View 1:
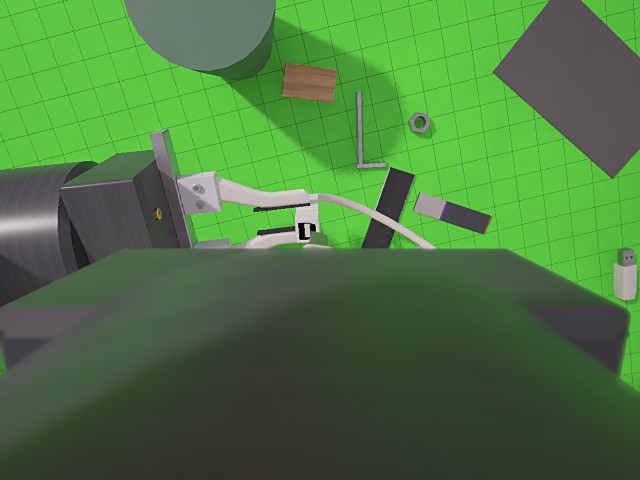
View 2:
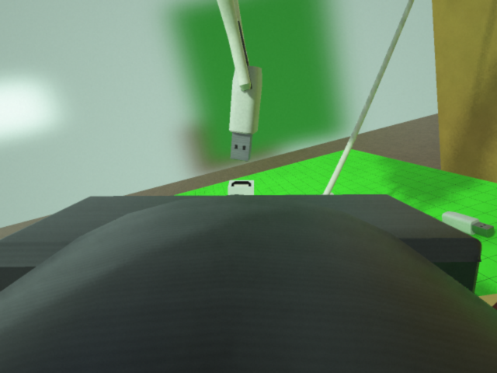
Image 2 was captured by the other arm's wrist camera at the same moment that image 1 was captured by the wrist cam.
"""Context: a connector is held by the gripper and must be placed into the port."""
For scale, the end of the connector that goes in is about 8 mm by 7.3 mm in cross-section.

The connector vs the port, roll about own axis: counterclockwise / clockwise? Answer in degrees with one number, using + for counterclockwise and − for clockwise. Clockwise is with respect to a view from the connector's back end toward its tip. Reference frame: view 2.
-14
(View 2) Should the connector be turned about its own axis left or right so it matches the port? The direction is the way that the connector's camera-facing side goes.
right
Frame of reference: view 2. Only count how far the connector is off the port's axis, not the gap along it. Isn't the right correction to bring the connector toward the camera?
Yes
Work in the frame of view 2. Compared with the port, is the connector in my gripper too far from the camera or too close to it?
It's too far from the camera.
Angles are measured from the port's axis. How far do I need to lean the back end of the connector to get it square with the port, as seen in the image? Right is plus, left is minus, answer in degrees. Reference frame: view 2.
-5°
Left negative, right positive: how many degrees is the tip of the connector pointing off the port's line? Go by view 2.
-5°
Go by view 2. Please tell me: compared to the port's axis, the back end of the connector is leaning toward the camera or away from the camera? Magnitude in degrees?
toward, 1°
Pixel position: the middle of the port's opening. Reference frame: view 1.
[307, 231]
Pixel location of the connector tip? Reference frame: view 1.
[317, 240]
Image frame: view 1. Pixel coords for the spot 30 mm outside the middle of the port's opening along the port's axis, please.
[305, 263]
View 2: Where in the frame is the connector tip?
[241, 158]
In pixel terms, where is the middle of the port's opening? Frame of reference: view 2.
[241, 183]
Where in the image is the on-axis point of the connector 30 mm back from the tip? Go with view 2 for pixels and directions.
[247, 87]
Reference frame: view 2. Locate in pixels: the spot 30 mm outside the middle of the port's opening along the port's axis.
[240, 113]
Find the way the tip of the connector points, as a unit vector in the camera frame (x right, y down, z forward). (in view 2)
[-0.09, 0.95, 0.31]
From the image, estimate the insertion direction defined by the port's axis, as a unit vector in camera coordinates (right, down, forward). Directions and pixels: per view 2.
[0.00, 0.95, 0.30]
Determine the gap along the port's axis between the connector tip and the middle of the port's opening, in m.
0.0102 m
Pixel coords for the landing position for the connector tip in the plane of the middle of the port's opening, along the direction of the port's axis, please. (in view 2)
[241, 180]
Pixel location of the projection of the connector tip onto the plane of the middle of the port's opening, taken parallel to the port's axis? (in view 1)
[317, 230]
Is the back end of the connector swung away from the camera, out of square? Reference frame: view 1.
Yes
